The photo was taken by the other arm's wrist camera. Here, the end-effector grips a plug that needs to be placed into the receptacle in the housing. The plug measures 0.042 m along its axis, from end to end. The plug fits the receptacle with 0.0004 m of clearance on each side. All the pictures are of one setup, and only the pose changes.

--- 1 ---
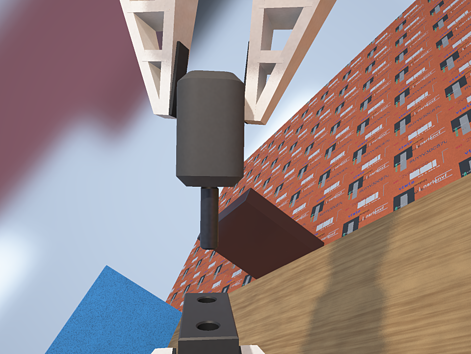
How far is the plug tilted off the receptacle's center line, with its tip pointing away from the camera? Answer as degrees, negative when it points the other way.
0
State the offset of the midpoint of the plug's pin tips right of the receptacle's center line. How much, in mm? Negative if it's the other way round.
0.0
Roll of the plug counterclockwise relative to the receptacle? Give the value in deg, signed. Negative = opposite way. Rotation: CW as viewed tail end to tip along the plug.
0
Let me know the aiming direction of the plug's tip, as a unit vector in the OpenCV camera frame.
[-0.01, 1.00, 0.00]

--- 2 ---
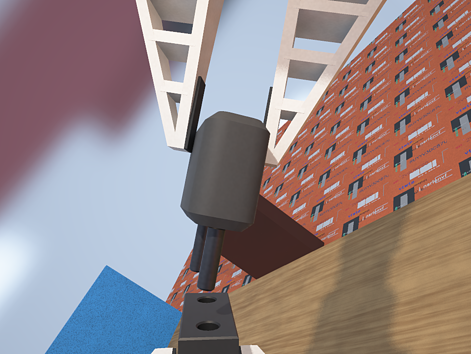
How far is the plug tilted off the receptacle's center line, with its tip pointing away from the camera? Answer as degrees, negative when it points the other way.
-3
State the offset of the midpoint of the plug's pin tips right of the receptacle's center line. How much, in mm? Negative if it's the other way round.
-2.0
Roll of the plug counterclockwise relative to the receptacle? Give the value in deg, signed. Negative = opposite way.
7
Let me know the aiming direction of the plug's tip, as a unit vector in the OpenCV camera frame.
[-0.19, 0.98, -0.07]

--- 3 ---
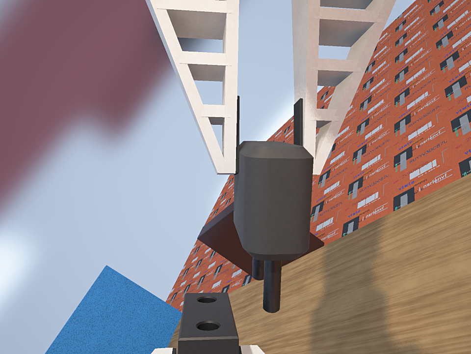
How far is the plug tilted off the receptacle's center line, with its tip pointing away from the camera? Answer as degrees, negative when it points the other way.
9
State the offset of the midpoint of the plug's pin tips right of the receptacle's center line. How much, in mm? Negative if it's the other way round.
15.6
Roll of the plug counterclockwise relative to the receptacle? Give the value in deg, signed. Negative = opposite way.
0
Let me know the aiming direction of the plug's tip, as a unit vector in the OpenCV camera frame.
[-0.02, 0.99, 0.15]

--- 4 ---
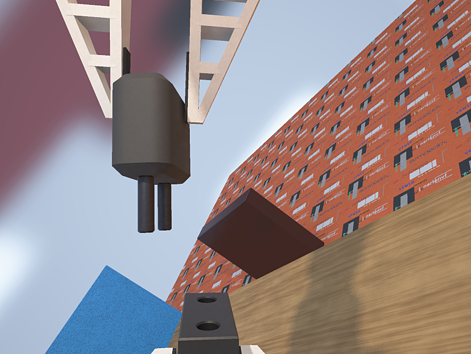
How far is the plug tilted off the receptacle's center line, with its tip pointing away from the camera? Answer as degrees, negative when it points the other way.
-6
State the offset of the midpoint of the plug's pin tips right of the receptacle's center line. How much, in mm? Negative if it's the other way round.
-14.4
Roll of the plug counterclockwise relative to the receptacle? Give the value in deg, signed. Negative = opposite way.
-9
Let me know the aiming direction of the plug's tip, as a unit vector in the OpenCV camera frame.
[0.03, 0.99, -0.11]

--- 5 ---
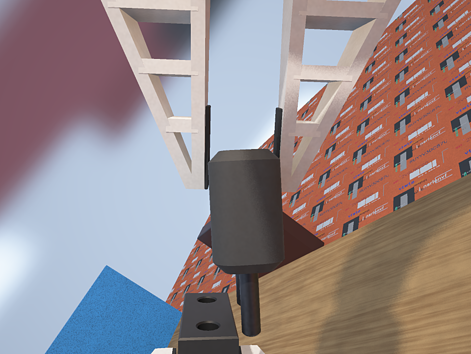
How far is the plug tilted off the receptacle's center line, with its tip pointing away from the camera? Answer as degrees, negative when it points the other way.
0
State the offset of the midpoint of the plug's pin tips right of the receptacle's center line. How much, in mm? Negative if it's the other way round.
10.6
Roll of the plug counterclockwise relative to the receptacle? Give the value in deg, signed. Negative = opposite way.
-2
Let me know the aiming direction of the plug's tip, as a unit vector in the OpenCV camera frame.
[0.05, 1.00, 0.01]

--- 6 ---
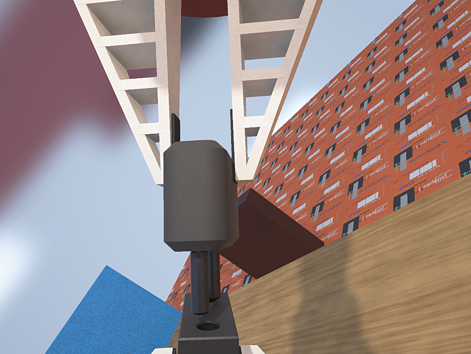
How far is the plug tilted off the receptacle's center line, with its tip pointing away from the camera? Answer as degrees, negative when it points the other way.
-8
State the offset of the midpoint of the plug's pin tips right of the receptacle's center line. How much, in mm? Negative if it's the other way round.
0.0
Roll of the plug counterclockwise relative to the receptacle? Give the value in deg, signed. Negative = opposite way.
-12
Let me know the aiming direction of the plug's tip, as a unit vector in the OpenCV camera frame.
[0.04, 0.99, -0.14]

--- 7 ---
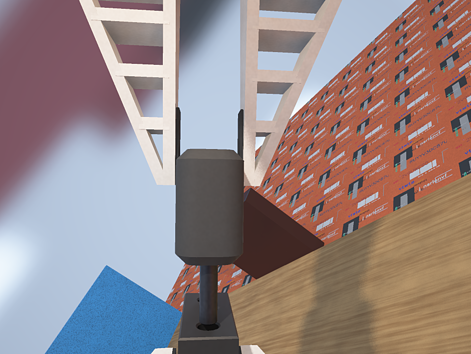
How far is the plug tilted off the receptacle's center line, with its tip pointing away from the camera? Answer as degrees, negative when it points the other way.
0
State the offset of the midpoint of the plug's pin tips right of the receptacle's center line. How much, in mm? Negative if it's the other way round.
0.0
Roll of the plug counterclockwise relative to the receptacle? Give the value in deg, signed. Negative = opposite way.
0
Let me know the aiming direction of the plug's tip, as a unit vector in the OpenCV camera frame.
[-0.01, 1.00, 0.00]

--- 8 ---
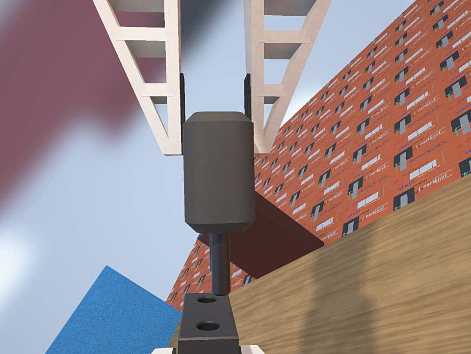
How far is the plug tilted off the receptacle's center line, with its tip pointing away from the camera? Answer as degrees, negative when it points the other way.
1
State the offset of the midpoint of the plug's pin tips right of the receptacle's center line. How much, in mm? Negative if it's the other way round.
3.0
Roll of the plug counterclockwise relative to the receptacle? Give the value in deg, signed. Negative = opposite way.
0
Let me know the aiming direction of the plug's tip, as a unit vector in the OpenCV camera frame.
[0.02, 1.00, 0.02]
